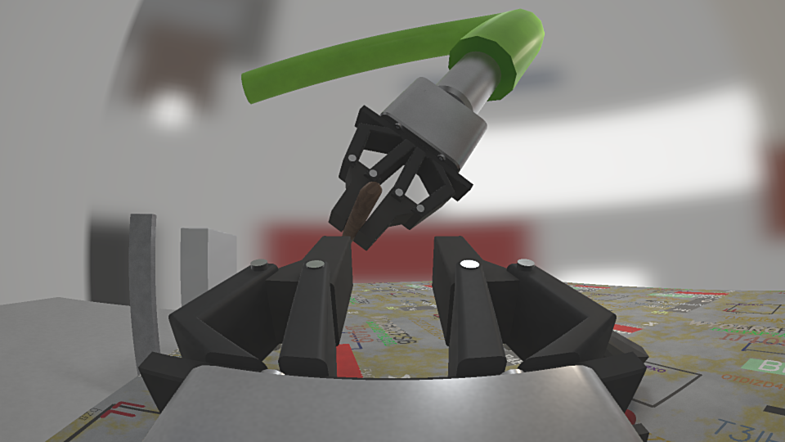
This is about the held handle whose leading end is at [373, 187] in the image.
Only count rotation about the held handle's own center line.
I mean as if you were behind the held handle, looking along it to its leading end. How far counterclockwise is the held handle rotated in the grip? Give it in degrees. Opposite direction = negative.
9

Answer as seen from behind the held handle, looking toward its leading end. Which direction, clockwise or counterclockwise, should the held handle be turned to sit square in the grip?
Clockwise
